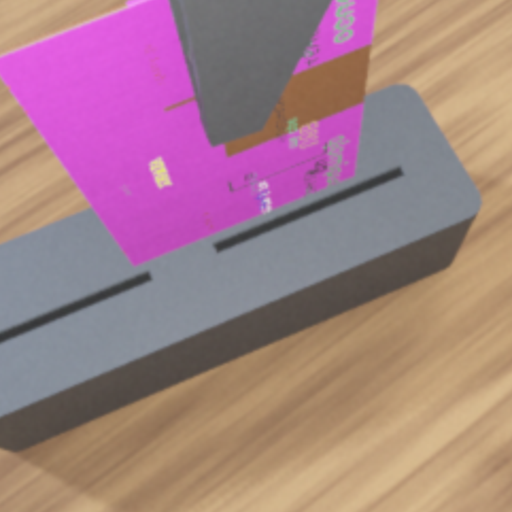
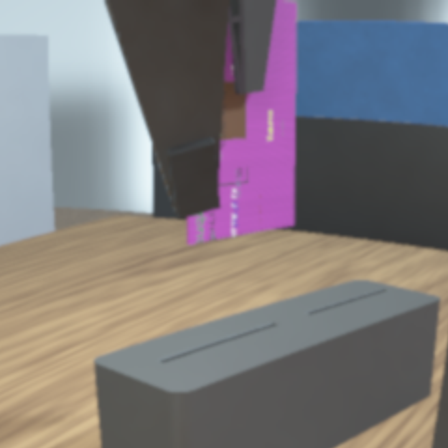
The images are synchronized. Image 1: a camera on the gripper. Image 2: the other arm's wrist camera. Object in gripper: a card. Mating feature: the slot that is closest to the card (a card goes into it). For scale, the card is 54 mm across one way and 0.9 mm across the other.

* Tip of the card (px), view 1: (244, 219)
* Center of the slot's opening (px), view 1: (309, 208)
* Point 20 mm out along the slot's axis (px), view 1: (309, 178)
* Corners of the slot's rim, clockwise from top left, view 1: (213, 243), (400, 166), (404, 174), (217, 252)
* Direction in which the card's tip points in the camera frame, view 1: [0.10, 0.42, 0.90]
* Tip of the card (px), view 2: (243, 234)
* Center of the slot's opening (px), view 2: (222, 340)
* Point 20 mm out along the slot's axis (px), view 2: (222, 284)
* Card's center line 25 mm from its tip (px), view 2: (243, 165)
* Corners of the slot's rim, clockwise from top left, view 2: (158, 360), (272, 322), (278, 324), (163, 362)
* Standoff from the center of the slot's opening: 0.0335 m
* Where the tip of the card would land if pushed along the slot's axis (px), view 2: (243, 323)
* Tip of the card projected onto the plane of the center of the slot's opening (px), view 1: (255, 265)
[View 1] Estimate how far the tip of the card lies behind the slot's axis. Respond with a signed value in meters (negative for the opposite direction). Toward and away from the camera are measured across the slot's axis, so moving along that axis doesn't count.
-0.0146
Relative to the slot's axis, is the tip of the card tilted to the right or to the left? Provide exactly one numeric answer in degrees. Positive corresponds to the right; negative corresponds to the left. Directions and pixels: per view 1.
0
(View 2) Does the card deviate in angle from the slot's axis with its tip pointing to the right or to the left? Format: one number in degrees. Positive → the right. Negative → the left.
1
